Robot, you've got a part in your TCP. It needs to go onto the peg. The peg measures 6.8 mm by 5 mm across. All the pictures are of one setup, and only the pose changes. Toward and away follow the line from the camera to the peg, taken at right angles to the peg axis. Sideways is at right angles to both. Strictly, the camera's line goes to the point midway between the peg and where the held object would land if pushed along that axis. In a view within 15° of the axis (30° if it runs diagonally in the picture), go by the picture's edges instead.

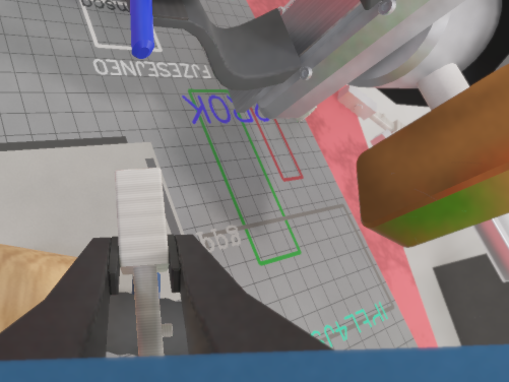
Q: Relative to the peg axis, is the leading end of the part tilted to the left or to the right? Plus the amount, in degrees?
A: 2 degrees left
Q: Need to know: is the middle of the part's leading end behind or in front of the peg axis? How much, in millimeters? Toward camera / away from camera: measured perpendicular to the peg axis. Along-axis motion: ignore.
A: 4 mm behind
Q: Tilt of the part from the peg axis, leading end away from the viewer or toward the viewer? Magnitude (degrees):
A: 3 degrees toward
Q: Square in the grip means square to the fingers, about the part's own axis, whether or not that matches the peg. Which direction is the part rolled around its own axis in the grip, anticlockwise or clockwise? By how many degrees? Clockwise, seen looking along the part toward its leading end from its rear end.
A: 0 degrees
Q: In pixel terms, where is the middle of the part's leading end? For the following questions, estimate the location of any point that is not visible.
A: (137, 178)

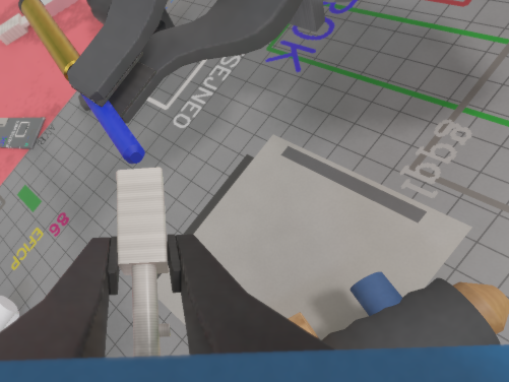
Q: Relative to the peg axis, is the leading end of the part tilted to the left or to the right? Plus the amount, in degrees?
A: 29 degrees right
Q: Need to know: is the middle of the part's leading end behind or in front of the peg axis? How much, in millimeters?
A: 0 mm
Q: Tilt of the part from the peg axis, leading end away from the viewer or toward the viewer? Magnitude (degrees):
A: 7 degrees toward
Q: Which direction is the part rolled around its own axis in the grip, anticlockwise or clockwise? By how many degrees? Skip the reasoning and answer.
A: 4 degrees anticlockwise
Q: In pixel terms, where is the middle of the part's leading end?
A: (141, 179)

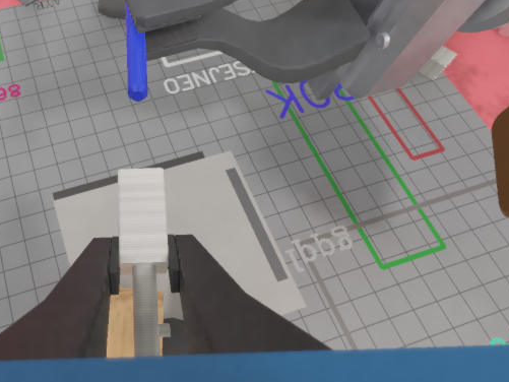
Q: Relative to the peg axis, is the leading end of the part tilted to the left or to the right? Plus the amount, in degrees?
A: 0 degrees
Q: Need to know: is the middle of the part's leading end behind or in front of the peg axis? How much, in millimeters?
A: 0 mm
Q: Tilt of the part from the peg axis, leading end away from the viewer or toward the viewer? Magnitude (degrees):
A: 0 degrees
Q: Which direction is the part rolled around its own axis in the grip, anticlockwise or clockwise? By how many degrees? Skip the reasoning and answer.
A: 0 degrees
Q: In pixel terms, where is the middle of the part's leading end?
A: (140, 179)

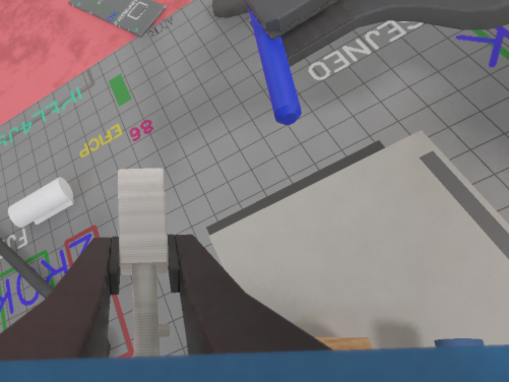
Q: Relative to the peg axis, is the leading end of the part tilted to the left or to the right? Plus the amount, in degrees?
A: 3 degrees right
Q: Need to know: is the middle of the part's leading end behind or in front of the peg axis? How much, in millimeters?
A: 10 mm behind
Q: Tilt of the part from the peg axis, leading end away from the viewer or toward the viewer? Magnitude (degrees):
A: 1 degree toward
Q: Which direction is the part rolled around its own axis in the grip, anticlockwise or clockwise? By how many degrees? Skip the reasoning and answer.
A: 0 degrees
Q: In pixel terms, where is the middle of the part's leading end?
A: (140, 179)

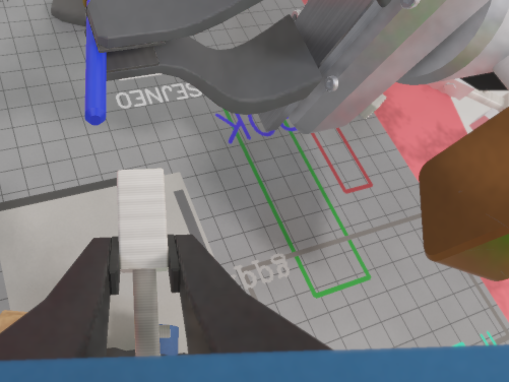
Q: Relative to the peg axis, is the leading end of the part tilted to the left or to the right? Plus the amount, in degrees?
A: 1 degree left
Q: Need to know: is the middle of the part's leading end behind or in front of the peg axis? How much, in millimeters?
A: 1 mm behind
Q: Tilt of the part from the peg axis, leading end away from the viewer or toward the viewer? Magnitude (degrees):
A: 8 degrees toward
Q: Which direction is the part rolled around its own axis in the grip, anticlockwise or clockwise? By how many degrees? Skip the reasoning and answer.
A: 0 degrees
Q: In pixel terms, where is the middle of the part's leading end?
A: (140, 176)

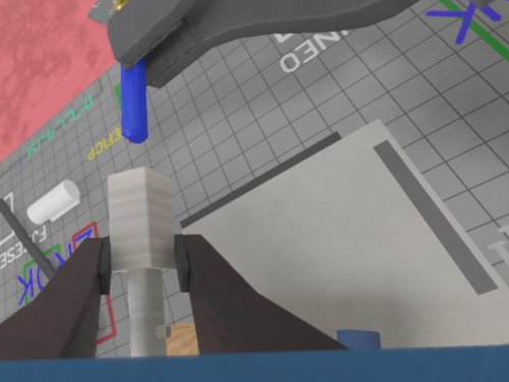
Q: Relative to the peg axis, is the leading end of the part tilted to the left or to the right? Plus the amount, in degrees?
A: 1 degree left
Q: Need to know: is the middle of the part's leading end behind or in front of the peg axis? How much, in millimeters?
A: 1 mm behind
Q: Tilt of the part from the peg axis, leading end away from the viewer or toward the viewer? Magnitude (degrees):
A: 7 degrees toward
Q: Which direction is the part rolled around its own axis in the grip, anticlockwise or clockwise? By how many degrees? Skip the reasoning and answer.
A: 31 degrees anticlockwise
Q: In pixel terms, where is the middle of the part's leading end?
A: (139, 177)

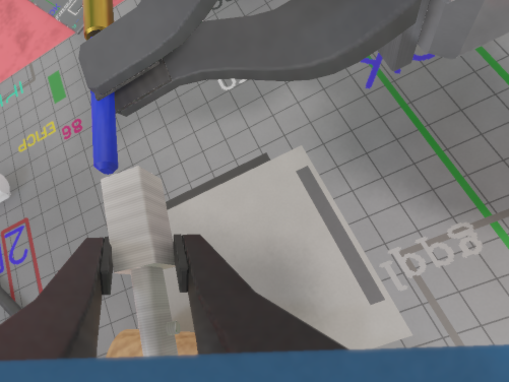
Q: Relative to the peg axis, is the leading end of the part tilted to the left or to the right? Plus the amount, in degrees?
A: 5 degrees left
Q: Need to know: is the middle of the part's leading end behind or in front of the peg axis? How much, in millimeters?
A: 3 mm in front
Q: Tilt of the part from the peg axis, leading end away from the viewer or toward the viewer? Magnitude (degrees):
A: 1 degree away
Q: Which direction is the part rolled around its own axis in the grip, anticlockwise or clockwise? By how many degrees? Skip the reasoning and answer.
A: 27 degrees anticlockwise
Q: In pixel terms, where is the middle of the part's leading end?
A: (131, 178)

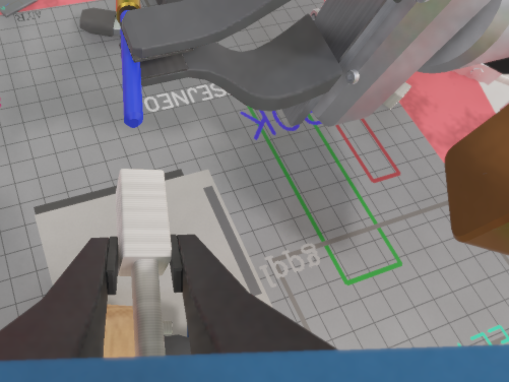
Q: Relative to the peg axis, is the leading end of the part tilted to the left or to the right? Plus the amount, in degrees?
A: 1 degree left
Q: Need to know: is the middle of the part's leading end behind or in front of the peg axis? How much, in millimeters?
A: 4 mm in front
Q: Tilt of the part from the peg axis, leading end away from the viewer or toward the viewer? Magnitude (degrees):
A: 7 degrees away
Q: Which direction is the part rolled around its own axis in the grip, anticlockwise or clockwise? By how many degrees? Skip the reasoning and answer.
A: 9 degrees clockwise
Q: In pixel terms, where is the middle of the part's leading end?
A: (138, 182)
